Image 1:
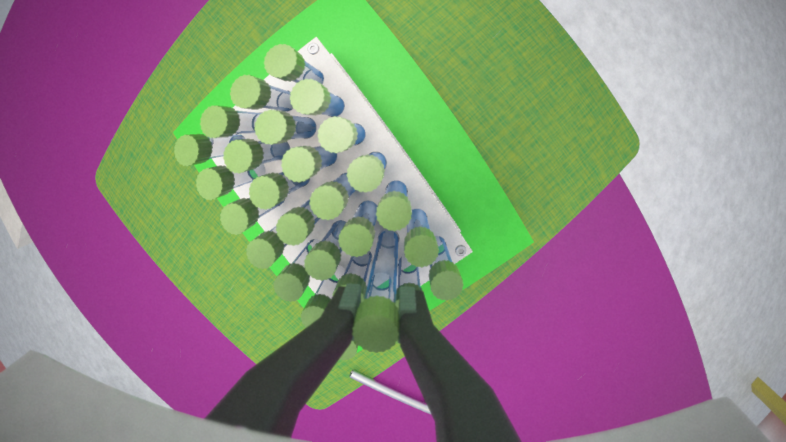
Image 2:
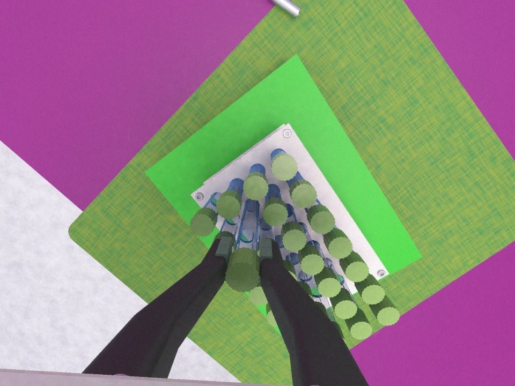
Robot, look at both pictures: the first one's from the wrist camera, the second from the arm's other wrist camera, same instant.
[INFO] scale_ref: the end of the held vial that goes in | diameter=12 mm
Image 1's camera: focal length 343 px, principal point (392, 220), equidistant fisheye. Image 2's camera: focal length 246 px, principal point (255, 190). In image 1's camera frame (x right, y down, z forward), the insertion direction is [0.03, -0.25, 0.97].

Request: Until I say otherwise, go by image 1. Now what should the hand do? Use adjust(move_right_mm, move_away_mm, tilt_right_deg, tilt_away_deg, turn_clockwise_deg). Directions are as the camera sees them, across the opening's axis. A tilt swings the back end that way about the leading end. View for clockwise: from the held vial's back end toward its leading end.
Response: adjust(0.1, -0.2, 0, 0, 0)

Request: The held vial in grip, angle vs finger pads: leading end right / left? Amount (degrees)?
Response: 0 deg
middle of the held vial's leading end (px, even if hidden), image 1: (388, 239)
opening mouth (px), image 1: (388, 238)
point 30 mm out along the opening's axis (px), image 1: (386, 256)
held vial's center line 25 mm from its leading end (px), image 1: (386, 253)
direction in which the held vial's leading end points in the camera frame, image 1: [0.03, -0.25, 0.97]
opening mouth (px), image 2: (252, 205)
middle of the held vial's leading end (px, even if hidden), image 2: (252, 205)
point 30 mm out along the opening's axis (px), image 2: (250, 218)
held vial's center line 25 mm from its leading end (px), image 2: (250, 215)
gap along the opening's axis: 1 mm
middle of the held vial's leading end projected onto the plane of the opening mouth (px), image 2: (252, 204)
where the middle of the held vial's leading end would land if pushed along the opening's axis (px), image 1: (388, 238)

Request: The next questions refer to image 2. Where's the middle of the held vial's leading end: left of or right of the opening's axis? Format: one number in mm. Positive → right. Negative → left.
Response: 0
